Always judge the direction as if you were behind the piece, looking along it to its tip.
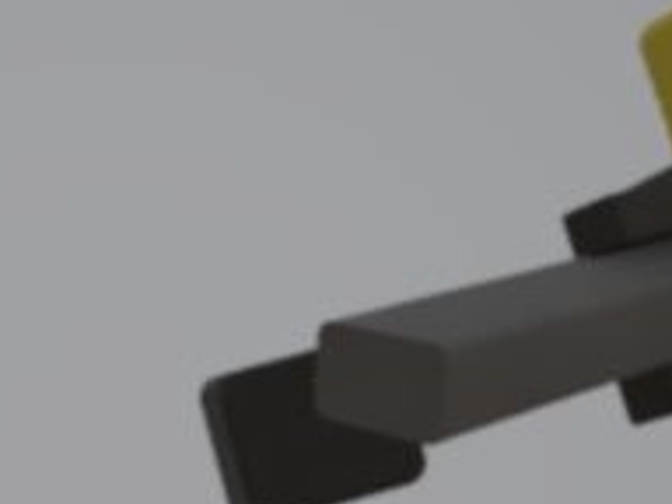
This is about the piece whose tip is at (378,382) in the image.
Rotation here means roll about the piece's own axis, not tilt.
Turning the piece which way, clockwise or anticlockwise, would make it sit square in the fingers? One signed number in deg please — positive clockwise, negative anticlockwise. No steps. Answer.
27

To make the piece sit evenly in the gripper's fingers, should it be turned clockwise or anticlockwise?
Clockwise
